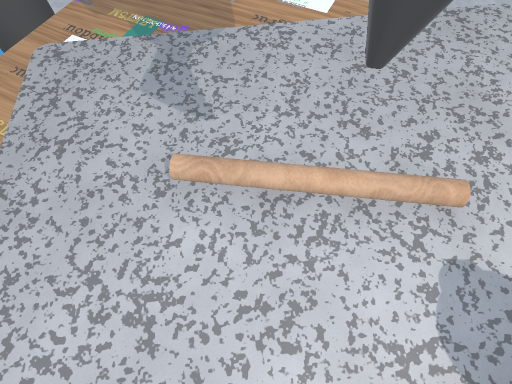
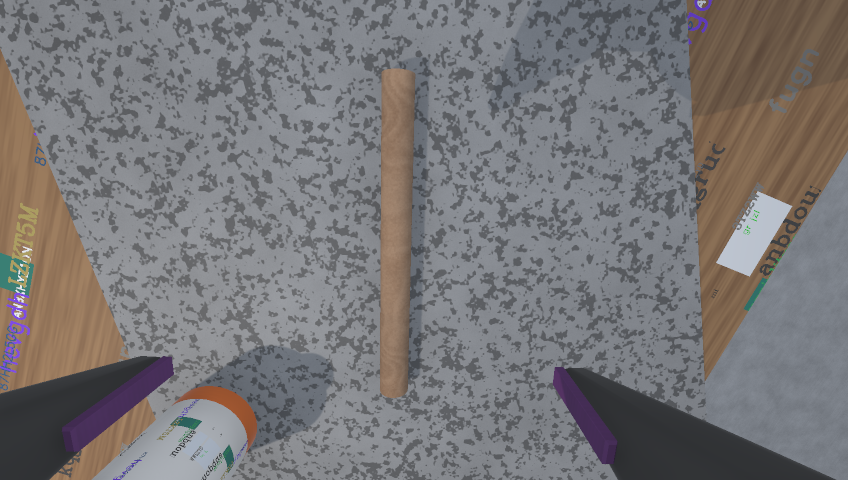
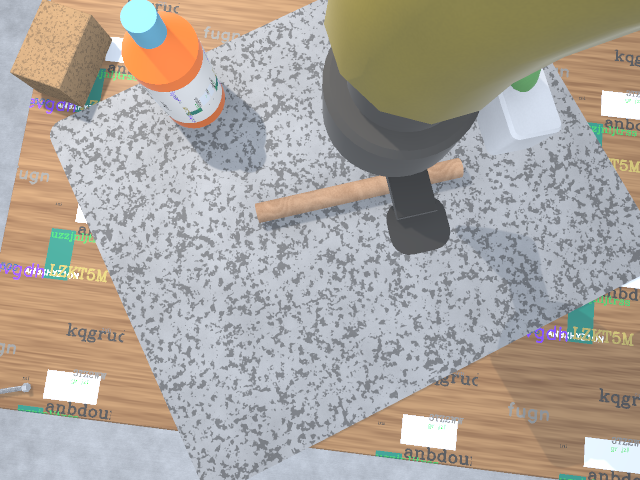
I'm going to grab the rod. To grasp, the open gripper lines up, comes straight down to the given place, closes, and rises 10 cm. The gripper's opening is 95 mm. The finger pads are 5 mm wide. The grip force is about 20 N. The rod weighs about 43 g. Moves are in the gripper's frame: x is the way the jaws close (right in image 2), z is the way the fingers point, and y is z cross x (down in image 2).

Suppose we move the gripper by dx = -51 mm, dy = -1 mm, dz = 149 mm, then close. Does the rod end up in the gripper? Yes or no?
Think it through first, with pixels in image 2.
Open fingertips: [257, 239] and [396, 243]
Their height above the table: 7 mm
Way in: a finger hits the rod at [395, 251].
Answer: No
